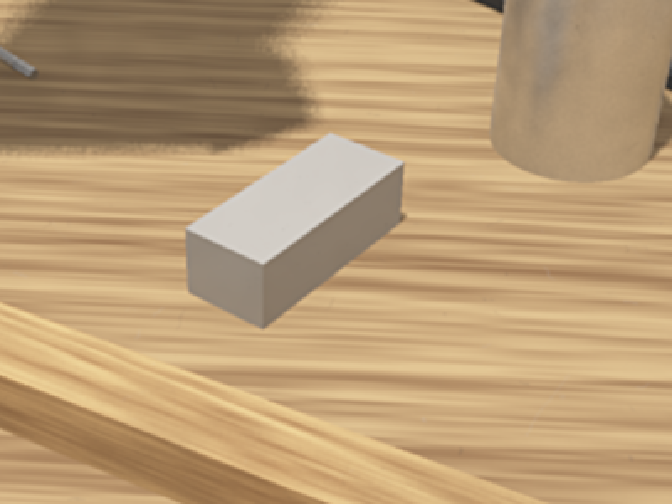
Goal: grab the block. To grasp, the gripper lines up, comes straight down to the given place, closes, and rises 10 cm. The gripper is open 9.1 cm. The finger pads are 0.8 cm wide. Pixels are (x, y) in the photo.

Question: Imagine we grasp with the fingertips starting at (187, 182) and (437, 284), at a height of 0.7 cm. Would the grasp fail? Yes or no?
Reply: No
